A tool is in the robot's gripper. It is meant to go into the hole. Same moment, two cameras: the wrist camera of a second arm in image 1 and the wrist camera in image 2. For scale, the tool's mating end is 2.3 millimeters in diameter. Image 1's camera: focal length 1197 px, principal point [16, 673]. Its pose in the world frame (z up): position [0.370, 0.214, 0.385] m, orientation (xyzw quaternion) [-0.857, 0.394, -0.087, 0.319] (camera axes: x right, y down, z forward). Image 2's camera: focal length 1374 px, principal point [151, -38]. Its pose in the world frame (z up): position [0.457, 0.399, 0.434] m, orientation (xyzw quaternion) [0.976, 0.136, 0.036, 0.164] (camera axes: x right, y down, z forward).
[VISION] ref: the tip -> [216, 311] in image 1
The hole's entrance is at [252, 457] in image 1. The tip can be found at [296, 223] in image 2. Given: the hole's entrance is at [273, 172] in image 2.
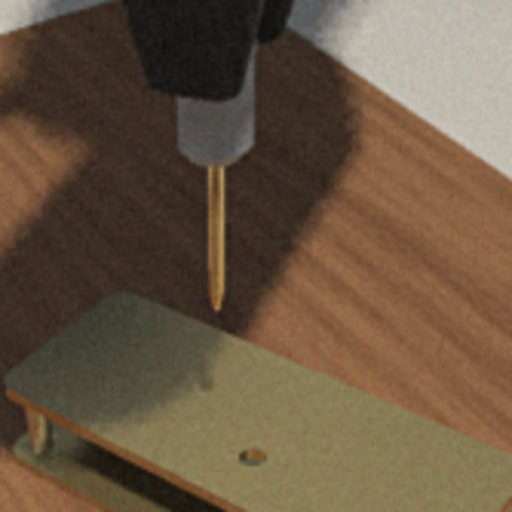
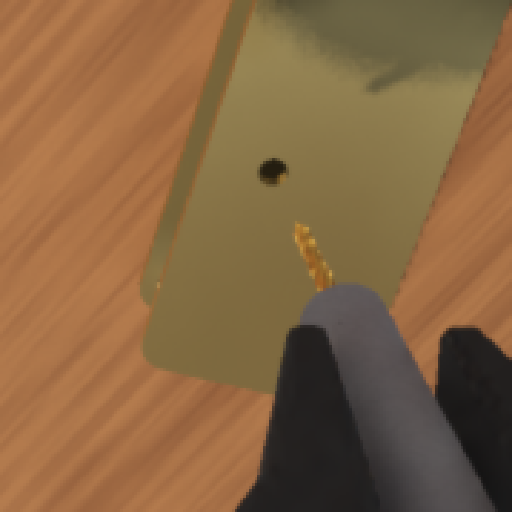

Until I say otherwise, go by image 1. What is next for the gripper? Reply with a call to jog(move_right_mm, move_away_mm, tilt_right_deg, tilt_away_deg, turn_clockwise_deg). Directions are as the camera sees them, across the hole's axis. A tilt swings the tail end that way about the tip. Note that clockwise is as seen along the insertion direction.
jog(7.3, -2.2, 2, -6, 0)
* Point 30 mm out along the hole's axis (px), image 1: [262, 316]
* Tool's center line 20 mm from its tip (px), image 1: [216, 191]
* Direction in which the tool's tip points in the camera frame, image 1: [0.12, 0.69, 0.71]
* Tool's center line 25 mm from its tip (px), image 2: [339, 314]
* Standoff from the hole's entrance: 29 mm
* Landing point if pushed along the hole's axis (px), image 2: [273, 129]
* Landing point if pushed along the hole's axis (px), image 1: [212, 448]
